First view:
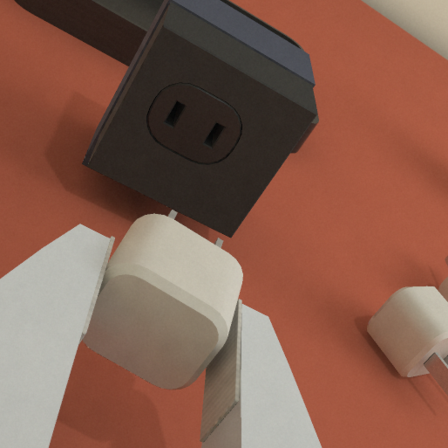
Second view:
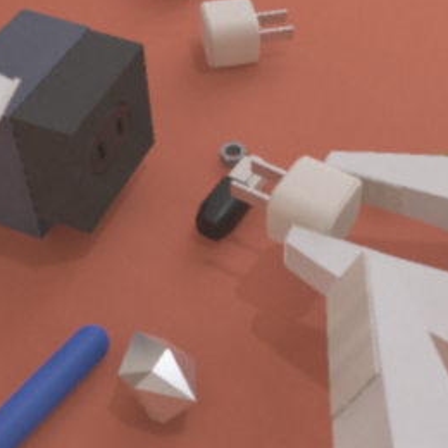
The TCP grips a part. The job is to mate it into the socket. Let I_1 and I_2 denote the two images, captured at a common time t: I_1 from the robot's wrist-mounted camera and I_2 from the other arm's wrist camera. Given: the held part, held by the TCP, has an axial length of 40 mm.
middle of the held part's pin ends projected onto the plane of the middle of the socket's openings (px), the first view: (202, 146)
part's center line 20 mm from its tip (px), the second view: (292, 198)
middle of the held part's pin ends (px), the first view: (191, 233)
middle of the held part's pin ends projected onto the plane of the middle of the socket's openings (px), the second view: (119, 139)
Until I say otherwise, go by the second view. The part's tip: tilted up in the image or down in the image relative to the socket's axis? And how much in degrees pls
7.1 degrees up
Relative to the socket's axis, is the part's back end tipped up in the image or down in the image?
down
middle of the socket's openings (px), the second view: (111, 139)
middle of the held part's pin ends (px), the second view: (241, 175)
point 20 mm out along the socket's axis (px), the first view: (189, 157)
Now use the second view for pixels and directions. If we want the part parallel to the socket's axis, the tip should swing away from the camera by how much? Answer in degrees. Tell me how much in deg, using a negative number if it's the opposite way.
-5.6
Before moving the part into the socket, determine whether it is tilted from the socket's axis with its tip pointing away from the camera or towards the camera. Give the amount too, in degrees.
5.6 degrees away
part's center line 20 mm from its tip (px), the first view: (172, 278)
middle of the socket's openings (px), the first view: (194, 125)
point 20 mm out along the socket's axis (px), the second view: (163, 154)
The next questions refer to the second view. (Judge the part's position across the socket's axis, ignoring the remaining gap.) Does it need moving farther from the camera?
No.
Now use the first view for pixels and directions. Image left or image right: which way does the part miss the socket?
Image right
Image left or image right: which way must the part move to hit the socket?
Image left
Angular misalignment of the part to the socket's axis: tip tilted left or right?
right
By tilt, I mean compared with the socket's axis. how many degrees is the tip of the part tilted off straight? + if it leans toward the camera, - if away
-3.1°
